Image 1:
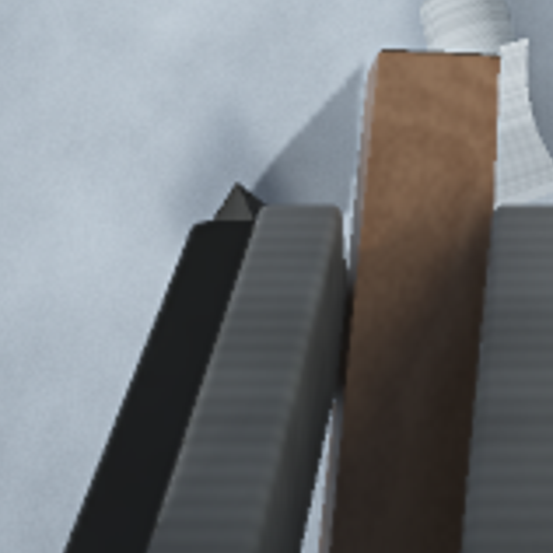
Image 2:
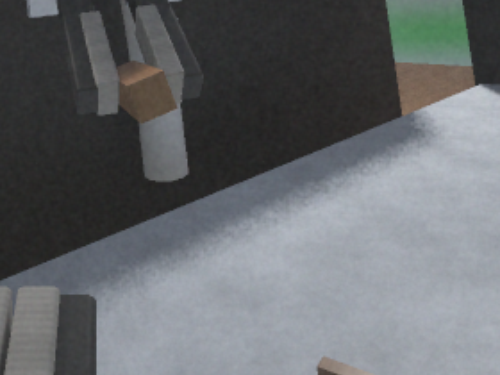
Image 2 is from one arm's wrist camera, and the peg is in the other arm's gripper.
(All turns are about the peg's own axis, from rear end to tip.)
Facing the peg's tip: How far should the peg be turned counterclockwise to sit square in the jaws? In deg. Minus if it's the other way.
-14

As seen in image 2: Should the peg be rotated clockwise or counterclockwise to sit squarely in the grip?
Clockwise

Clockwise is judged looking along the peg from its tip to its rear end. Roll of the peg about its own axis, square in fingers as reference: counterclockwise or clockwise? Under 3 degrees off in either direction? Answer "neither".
Counterclockwise

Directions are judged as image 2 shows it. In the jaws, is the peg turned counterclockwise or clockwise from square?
Counterclockwise
